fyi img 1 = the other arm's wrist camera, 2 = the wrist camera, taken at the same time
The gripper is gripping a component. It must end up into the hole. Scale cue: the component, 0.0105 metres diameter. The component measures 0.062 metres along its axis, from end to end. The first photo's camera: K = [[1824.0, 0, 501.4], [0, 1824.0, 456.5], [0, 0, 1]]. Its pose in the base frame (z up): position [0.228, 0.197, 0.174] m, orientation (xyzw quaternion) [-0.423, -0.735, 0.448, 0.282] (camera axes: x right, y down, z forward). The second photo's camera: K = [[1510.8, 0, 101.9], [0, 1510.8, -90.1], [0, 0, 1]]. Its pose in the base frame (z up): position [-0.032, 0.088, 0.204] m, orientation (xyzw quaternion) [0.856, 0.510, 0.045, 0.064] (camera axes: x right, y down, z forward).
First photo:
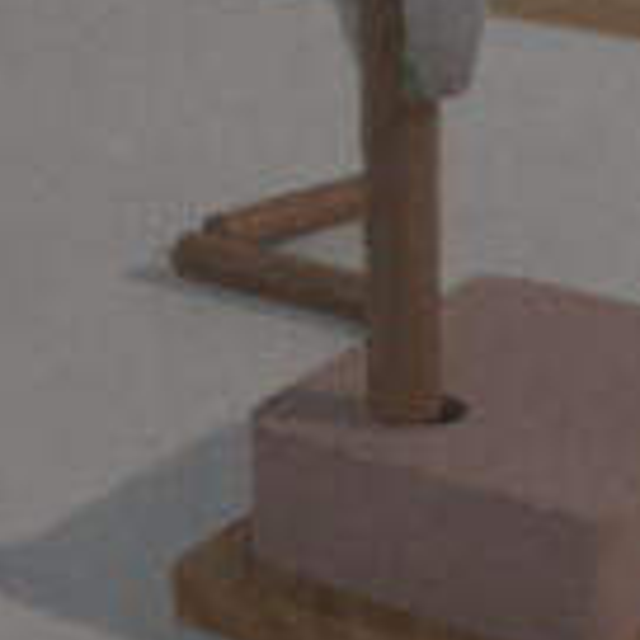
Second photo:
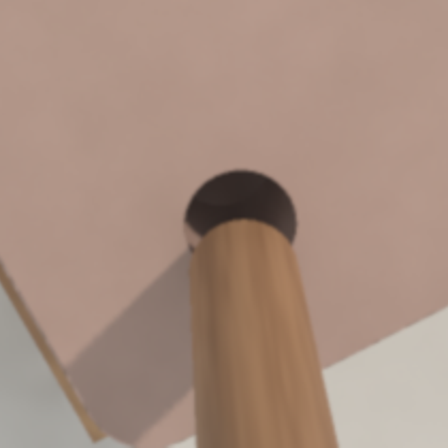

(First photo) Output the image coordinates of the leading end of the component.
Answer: (404, 414)
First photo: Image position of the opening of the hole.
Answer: (429, 409)
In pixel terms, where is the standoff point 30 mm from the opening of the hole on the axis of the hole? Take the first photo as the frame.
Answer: (433, 210)
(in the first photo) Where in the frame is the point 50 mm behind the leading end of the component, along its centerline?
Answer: (399, 61)
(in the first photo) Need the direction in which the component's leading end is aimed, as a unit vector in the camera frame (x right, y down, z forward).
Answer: [-0.01, 0.92, 0.40]
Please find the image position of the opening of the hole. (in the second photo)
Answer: (240, 224)
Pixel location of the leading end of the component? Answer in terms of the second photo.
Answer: (243, 268)
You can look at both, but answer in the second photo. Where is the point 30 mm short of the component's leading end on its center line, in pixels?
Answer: (263, 420)
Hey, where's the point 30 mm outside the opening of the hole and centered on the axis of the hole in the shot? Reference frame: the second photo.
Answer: (280, 365)
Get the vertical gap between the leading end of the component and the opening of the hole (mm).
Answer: 0.4 mm
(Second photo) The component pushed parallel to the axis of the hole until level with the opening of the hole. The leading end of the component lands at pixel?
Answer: (243, 267)
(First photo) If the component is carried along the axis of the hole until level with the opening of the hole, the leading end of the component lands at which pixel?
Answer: (404, 416)
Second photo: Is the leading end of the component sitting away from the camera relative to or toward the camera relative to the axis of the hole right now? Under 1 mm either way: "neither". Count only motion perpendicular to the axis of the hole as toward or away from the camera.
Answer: away
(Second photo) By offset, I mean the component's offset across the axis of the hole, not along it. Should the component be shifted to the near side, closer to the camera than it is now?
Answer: Yes
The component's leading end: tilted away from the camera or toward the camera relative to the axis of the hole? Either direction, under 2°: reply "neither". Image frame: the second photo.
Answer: neither
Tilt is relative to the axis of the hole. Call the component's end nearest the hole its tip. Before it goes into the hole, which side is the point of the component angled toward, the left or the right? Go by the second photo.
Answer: It's angled toward the right.
